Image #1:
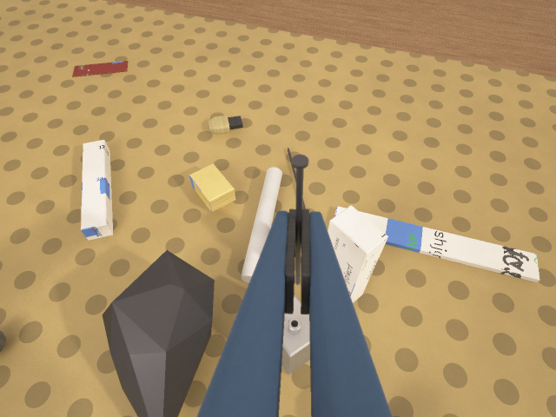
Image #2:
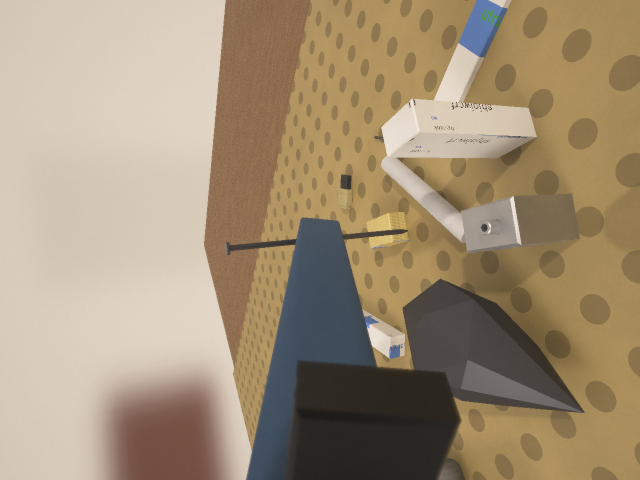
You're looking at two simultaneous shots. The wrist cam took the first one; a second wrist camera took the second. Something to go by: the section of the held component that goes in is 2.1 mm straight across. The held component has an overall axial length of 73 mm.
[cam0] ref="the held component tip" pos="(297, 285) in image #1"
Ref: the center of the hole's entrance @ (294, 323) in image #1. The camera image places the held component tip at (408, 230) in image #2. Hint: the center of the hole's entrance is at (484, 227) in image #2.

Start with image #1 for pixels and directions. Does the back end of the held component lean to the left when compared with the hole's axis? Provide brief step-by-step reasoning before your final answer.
Tip at (297, 285)
50 mm back along its center line: (299, 212)
If it were straight, that would be at (304, 215)
The difference has a component of 6.1 px to the left
At about 3.21 px/mm, that's 6.1 / 3.21 = 1.9 mm
Its back end leans asin(1.9 / 50) = 2° that way, so its tip points to the right
Final answer: yes

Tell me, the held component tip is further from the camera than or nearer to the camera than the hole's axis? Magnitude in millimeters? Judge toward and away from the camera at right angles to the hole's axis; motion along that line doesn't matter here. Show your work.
Image #1: tip at (297, 285), hole at (294, 323)
Image #2: tip at (408, 230), hole at (484, 227)
Let g be the gap along the axis, d the offset away from image #1's camera, and s the offset to the right in image #1
s ≈ -0.5 mm
In image #1 it looks 15.4 mm out along the axis: 0.34 g + 0.94 d = 15.4
In image #2 it looks 28.4 mm out along the axis: 0.7 g + 0.58 d - 0.41 s = 28.4
Solving: g = 38.1 mm, d = 2.6 mm
Final answer: 2.6 mm further

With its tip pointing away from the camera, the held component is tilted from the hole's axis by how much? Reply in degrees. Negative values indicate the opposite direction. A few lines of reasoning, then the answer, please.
Tip at (297, 285)
50 mm back along its center line: (299, 212)
If it were straight, that would be at (304, 215)
The difference has a component of 2.8 px further from the camera
At about 2.59 px/mm, that's 2.8 / 2.59 = 1.1 mm
Its back end leans asin(1.1 / 50) = 1° that way, so its tip points nearer to the camera
Final answer: -1
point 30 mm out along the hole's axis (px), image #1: (297, 299)
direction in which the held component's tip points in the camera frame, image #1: [0.03, 0.62, 0.79]
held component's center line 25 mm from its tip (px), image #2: (352, 236)
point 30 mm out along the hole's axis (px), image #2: (428, 232)
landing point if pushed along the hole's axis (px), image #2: (479, 225)
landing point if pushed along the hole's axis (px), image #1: (294, 317)
